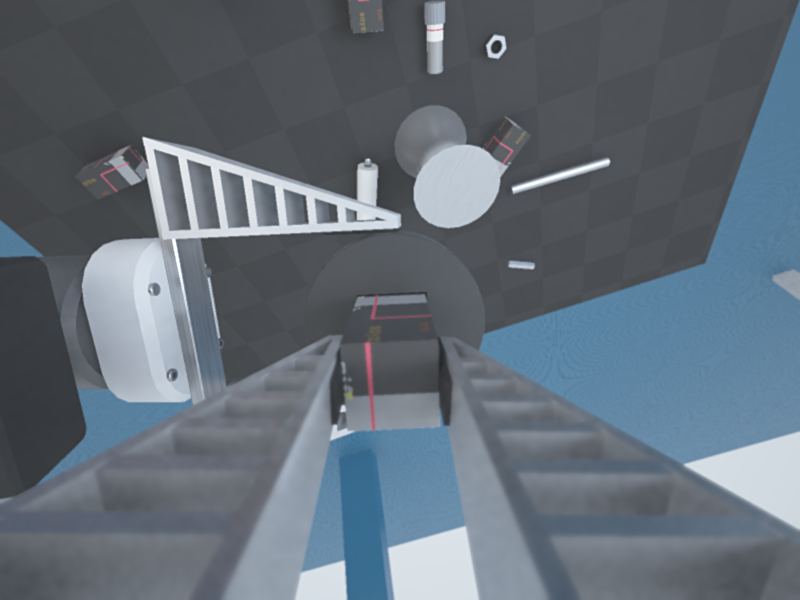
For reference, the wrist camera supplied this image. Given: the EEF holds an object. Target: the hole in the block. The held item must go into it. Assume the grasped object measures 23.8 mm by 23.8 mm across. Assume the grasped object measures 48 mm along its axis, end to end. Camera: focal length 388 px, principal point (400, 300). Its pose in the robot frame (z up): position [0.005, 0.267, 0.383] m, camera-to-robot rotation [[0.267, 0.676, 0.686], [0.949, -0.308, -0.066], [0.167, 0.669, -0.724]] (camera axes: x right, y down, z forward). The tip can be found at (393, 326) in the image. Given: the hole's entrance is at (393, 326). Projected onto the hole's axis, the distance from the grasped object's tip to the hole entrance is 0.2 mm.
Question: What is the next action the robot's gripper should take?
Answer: It's lined up and straight, so push it straight in.

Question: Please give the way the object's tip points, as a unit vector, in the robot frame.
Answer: [0.49, 0.01, -0.87]

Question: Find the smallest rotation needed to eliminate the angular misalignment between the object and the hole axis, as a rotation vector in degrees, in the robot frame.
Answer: [0, 0, 0]

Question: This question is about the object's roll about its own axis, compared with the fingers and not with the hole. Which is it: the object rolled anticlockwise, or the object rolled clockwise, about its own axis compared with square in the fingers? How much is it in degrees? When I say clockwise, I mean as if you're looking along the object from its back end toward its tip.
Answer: anticlockwise, 4°

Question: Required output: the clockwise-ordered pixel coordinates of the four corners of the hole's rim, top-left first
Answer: (357, 295), (426, 291), (428, 356), (362, 360)

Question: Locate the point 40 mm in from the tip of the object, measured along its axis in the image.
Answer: (391, 373)

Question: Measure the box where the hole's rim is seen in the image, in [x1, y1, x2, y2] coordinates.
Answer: [357, 291, 428, 360]

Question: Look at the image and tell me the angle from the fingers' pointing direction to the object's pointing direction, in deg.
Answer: 2°

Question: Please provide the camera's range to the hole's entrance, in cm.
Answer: 14.3 cm

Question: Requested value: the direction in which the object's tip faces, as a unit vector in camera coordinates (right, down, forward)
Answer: [-0.01, -0.25, 0.97]

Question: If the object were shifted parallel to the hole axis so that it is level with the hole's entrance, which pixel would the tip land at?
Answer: (393, 326)

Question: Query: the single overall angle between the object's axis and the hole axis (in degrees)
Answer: 0°
